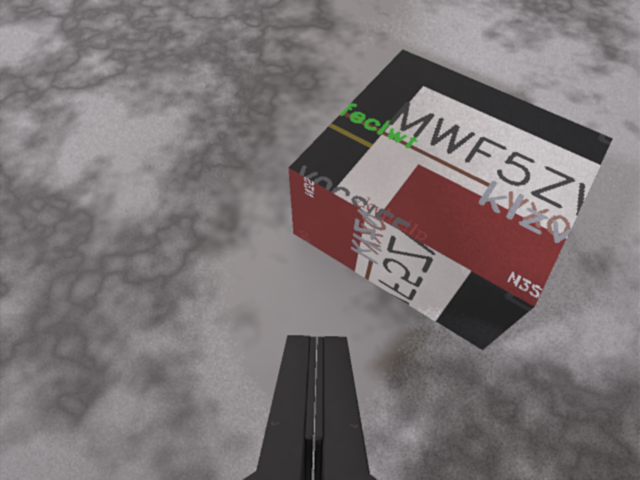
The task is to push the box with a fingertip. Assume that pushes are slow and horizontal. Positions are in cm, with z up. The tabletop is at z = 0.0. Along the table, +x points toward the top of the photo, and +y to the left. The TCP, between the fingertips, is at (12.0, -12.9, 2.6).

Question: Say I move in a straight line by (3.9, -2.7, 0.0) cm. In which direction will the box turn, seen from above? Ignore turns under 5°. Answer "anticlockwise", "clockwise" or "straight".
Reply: straight
